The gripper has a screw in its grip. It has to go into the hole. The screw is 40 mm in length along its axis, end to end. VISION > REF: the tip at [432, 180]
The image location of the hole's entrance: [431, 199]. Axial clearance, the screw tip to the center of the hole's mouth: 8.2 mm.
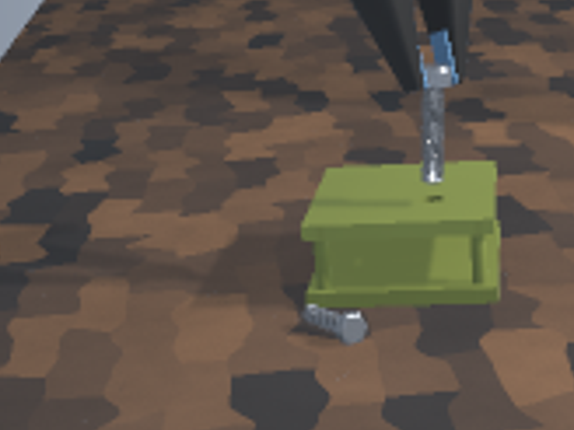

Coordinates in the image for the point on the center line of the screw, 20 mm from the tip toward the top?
[432, 123]
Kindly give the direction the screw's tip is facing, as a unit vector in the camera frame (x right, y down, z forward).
[0.02, 0.99, 0.16]
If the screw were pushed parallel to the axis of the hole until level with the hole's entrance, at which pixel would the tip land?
[433, 204]
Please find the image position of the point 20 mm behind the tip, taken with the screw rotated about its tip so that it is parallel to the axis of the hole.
[428, 123]
